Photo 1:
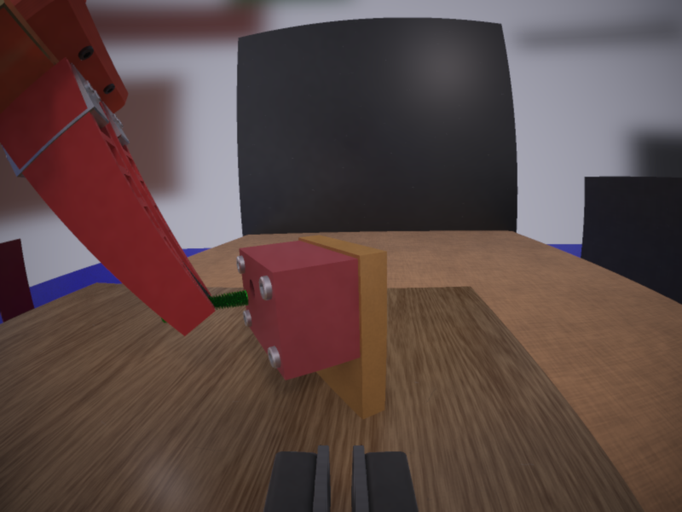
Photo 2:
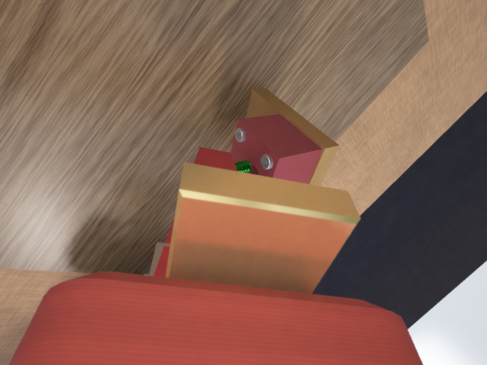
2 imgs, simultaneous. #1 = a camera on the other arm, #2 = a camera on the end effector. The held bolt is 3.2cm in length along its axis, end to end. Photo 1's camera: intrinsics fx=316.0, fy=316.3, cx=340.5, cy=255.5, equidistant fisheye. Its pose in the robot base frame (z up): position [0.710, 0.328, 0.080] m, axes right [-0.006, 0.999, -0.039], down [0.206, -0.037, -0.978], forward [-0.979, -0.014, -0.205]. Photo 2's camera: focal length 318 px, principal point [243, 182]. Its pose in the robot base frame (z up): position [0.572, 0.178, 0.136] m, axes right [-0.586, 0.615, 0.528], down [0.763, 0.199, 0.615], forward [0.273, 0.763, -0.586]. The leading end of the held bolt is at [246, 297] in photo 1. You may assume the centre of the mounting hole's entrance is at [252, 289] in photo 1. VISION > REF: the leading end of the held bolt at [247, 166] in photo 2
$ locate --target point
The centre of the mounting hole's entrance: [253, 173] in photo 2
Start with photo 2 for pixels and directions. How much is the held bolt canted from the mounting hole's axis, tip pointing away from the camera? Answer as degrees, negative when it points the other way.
2

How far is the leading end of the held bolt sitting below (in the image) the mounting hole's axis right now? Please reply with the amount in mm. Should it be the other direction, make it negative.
-4

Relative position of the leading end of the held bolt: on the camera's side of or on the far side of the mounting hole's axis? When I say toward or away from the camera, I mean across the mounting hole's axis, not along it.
Far side

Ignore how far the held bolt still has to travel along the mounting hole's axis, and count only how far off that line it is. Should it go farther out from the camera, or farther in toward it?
Farther in toward the camera, 1 mm.
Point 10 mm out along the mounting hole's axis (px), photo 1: [224, 293]
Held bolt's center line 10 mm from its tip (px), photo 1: [219, 301]
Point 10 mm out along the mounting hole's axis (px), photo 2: [236, 177]
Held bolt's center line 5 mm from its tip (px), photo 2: [239, 168]
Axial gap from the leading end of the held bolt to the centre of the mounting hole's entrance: 2 mm
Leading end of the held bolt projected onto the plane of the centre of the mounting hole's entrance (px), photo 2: [250, 165]
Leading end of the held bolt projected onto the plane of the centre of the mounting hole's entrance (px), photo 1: [251, 296]

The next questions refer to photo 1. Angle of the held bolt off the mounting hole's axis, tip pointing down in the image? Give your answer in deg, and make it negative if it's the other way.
1
